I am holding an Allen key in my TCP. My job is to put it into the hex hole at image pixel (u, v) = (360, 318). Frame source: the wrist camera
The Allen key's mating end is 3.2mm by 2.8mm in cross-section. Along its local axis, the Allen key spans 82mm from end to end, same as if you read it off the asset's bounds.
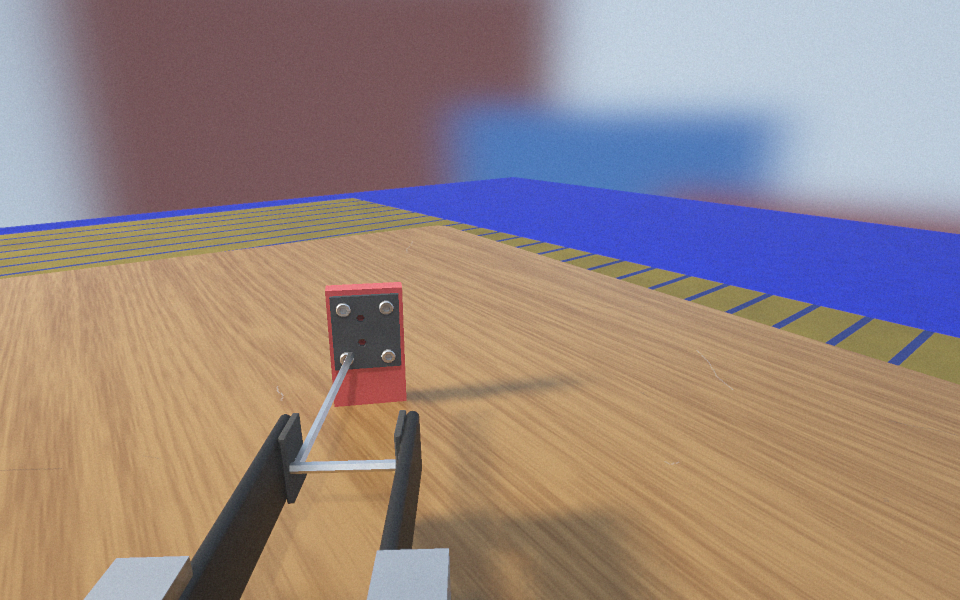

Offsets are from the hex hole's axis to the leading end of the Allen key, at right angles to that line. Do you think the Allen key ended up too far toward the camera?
No
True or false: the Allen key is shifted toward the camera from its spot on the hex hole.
False
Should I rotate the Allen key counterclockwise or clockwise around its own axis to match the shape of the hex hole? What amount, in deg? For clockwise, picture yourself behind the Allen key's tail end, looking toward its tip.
Hard to tell from this view: somewhere between 14 degrees clockwise and 20 degrees counterclockwise. A closer look or another angle would help.
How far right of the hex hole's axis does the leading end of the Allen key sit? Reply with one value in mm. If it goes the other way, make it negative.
-3.4
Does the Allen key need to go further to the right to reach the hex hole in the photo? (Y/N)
Y
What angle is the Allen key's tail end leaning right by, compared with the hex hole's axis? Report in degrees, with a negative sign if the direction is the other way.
-10
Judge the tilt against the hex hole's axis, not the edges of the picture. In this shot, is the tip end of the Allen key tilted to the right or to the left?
It's tilted to the right.
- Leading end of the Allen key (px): (351, 355)
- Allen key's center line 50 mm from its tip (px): (322, 414)
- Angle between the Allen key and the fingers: 0 degrees
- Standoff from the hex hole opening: 12.4 mm
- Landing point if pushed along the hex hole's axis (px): (351, 343)
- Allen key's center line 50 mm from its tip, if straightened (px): (348, 414)
